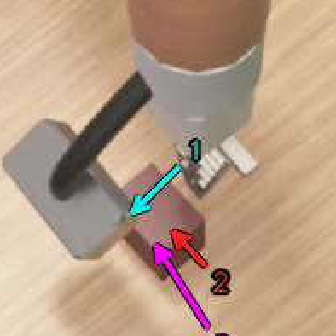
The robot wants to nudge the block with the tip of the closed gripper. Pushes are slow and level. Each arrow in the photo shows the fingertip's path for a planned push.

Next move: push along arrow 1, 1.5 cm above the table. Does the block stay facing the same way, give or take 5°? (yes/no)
no
